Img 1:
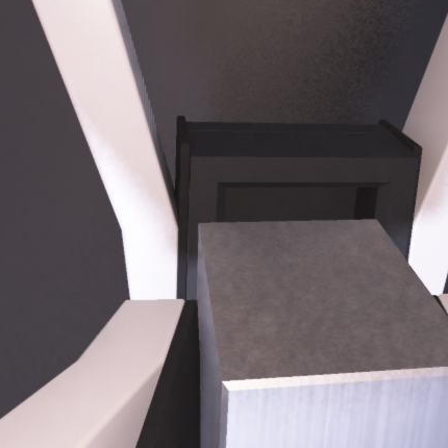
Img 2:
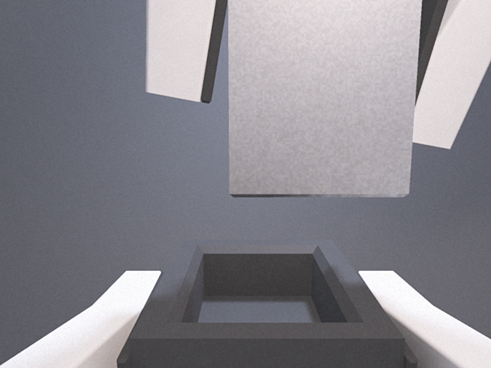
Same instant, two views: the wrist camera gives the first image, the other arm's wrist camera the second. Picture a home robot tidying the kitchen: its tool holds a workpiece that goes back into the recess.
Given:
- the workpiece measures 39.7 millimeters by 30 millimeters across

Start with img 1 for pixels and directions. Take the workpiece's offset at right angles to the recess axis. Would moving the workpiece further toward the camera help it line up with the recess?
No

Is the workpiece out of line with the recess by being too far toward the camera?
Yes

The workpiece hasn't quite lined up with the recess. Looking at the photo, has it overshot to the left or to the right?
It has overshot to the left.

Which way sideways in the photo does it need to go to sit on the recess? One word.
right

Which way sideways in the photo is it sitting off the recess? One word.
left

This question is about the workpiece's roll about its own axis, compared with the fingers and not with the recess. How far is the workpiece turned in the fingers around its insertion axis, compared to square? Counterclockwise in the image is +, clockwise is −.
-5°

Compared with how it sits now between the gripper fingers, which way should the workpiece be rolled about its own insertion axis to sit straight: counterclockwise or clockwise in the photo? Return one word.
counterclockwise
